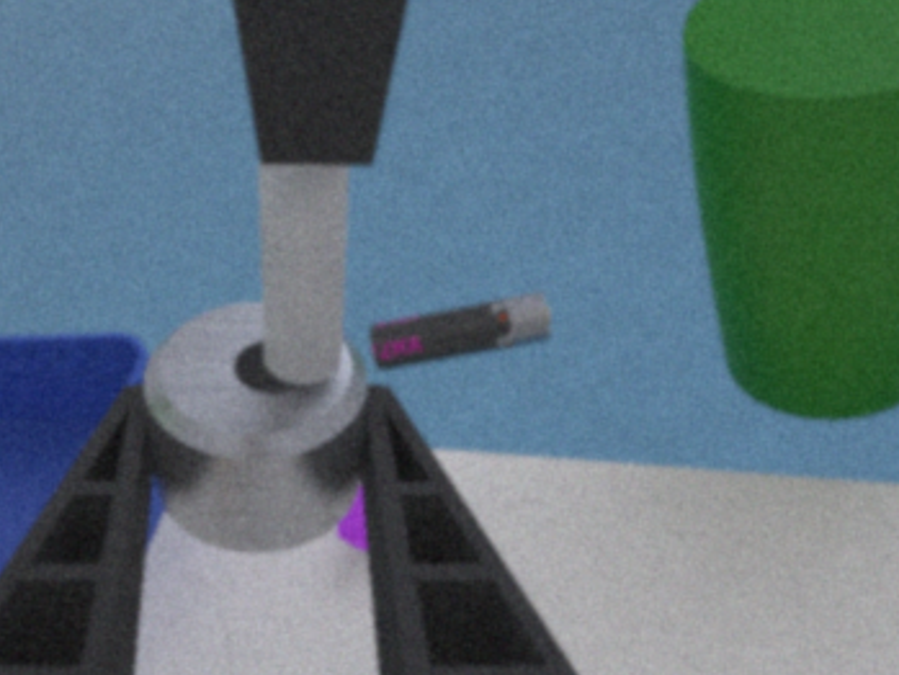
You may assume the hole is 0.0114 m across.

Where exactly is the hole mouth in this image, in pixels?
x=272, y=366
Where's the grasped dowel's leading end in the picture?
x=303, y=362
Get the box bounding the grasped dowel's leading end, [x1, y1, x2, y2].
[271, 340, 334, 384]
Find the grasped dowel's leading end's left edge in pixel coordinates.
x=271, y=362
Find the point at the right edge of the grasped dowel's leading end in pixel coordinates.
x=334, y=361
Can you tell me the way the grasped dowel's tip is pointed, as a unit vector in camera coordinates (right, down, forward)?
[0.02, 0.68, 0.74]
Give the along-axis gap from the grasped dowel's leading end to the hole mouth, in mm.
1.1 mm
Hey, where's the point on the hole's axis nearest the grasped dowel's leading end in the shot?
x=272, y=360
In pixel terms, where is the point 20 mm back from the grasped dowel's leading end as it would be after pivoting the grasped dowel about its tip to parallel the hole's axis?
x=304, y=250
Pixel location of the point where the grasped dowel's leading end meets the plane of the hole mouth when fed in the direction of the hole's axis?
x=302, y=367
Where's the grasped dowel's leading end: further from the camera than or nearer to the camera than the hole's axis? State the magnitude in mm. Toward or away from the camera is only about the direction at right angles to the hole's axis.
nearer, 0.3 mm
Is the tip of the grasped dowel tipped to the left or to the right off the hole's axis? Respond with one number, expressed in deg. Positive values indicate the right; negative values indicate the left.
1
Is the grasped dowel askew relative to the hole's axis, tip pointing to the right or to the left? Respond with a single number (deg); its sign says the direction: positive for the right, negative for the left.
1
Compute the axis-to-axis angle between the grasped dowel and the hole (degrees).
1 deg
